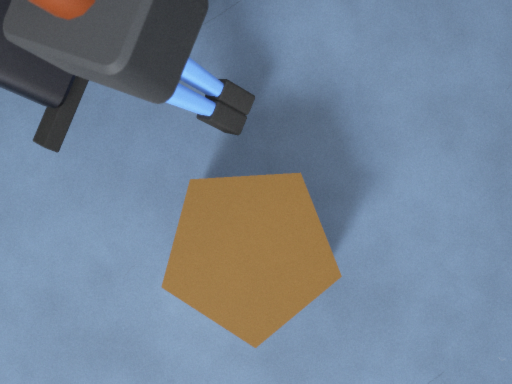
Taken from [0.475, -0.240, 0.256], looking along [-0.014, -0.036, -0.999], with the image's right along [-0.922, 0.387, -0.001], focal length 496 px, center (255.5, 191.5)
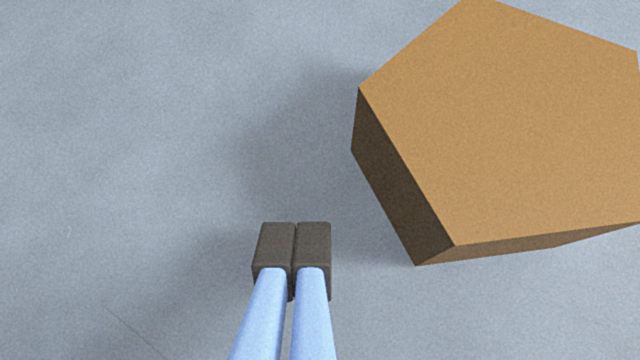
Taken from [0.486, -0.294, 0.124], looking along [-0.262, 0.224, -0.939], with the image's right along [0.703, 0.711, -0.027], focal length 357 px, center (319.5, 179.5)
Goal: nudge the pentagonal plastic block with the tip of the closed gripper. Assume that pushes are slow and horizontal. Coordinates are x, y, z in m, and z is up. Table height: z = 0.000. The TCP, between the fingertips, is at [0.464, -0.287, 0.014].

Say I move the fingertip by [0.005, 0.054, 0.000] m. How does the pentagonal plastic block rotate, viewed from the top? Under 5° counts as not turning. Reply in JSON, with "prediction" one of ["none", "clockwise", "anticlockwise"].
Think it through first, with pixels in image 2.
The push goes from [297, 240] to [422, 139].
In image 2, it goes mostly right.
The center of mass is at [481, 143]. Projected to the push's height, it's at [473, 151].
The push's line passes above the center of mass.
Pushing right, above the center of mass, turns it clockwise.
Answer: {"prediction": "clockwise"}

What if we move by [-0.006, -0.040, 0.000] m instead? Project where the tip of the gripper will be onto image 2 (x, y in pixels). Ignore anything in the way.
[184, 322]
